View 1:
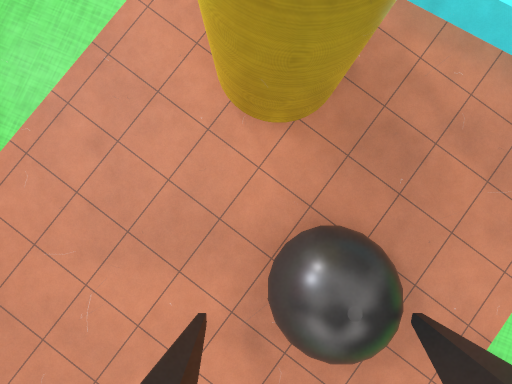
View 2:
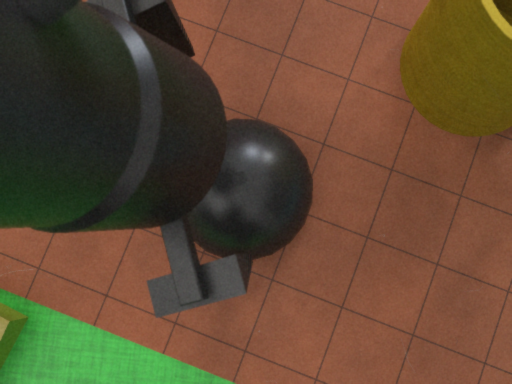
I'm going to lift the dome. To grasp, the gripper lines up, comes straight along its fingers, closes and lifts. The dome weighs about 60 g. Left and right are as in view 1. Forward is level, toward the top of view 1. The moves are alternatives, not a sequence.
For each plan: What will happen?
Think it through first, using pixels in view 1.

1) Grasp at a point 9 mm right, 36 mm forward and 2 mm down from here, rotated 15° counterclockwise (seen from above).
Open fingertips: (228, 269) and (420, 217)
Their height above the table: 19 mm
Way in: clear.
The fingers overlap it by 11 mm from their tips.
They meet a corner or a slope.
That's too steep for friction to hold.
Answer: It slips out as the fingers close.

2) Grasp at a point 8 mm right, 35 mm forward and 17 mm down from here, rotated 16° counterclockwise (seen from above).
Open fingertips: (230, 267) and (401, 216)
Their height above the table: 4 mm
Way in: clear.
The fingers overlap it by 33 mm from their tips.
They meet a corner or a slope.
That's too steep for friction to hold.
Answer: It slips out of the fingers as they lift.

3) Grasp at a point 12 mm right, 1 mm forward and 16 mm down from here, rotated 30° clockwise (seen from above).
Open fingertips: (245, 258) and (405, 352)
Their height above the table: 5 mm
Way in: clear.
The fingers overlap it by 28 mm from their tips.
Width at the pads: 69 mm
Once gripped, the pads press on it about 15° from head-on.
Weight: about 60 g
Center of mass: (338, 297)
The pads can hold that.
Answer: It's held firmly, and lifts cleanly.

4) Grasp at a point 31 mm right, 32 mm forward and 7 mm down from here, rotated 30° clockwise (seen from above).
Open fingertips: (281, 201) and (449, 298)
Their height above the table: 14 mm
Way in: clear.
The fingers overlap it by 19 mm from their tips.
They meet a corner or a slope.
That's too steep for friction to hold.
Answer: It slips out as the fingers close.

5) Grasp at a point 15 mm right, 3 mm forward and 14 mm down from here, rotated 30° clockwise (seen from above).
Open fingertips: (251, 254) and (412, 348)
Their height above the table: 7 mm
Way in: clear.
The fingers overlap it by 28 mm from their tips.
Width at the pads: 69 mm
Once gripped, the pads press on it about 15° from head-on.
Weight: about 60 g
Center of mass: (338, 297)
The pads can hold that.
Answer: It's held firmly, and lifts cleanly.
